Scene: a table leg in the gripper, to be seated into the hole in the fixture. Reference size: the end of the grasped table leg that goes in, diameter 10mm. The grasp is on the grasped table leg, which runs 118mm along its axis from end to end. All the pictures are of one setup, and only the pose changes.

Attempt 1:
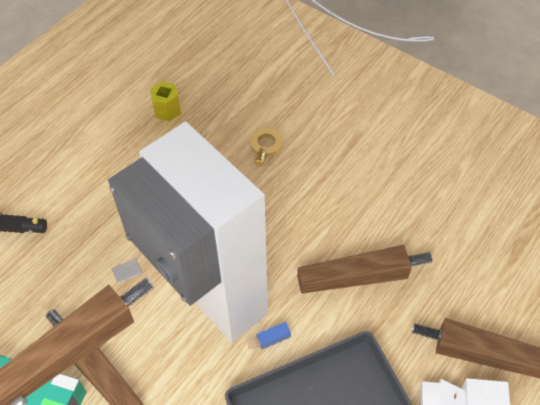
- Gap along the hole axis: 11.8 mm

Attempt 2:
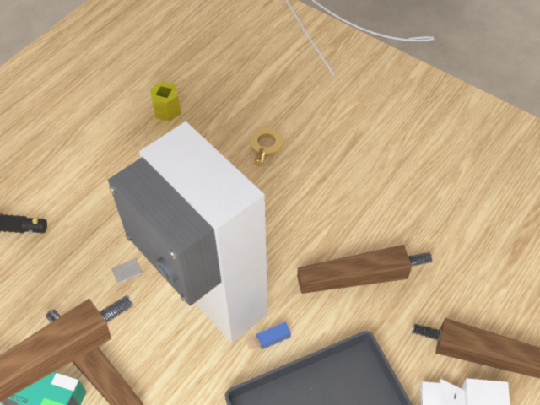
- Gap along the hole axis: 28.0 mm

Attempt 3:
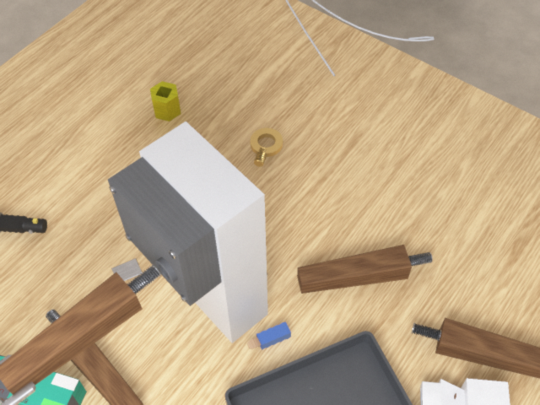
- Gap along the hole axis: 2.5 mm

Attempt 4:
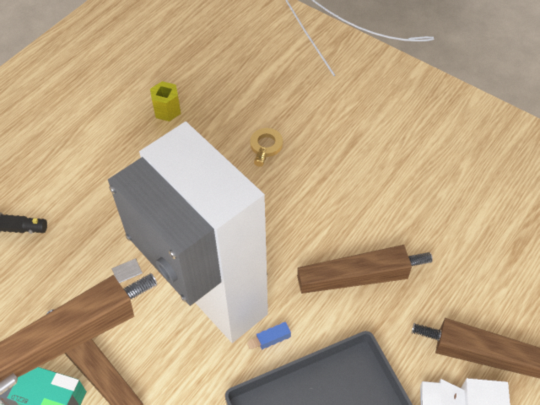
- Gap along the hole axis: 8.4 mm

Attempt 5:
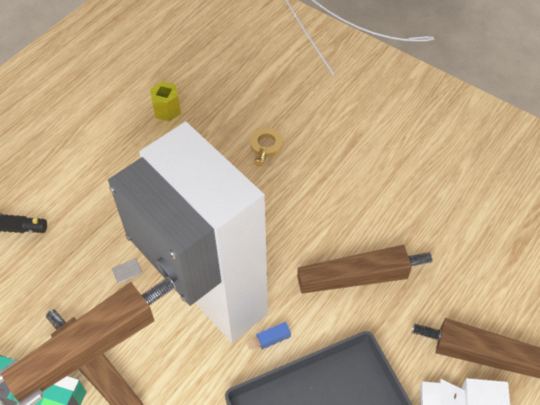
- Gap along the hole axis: 1.4 mm

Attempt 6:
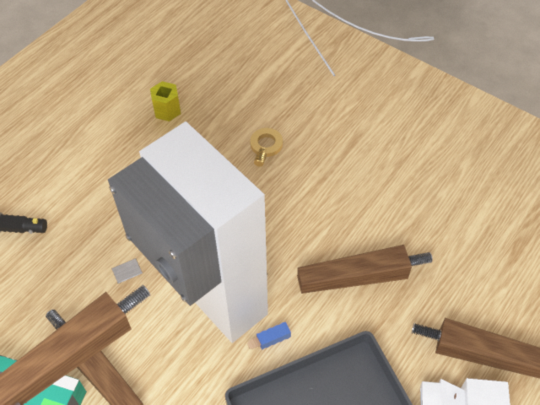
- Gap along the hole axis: 15.6 mm
